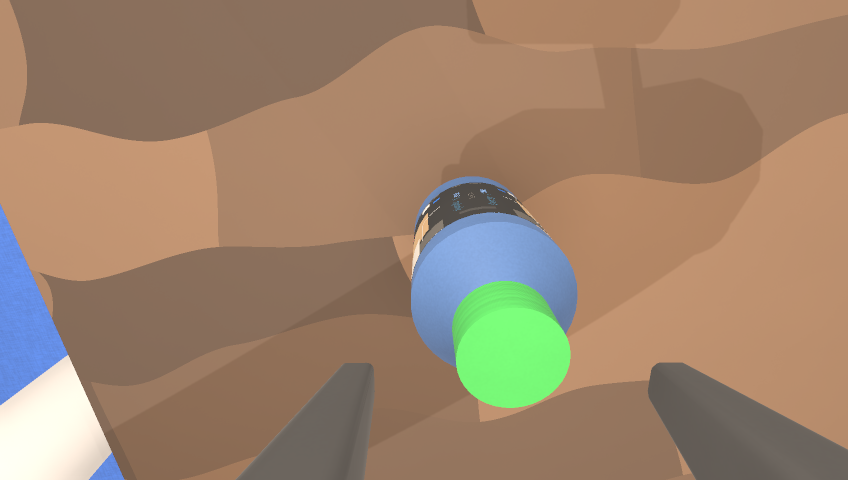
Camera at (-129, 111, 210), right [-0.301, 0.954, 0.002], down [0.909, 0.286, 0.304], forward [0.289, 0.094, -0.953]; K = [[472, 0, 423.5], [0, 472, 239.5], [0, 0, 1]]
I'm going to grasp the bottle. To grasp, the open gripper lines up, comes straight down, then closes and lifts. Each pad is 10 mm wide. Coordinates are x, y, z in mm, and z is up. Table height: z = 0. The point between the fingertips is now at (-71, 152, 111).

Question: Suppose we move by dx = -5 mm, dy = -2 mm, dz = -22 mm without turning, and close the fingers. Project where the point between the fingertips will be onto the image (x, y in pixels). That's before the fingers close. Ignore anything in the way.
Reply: (499, 318)

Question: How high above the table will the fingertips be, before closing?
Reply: 89 mm

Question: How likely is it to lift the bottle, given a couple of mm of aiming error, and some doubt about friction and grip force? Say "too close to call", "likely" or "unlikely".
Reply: likely
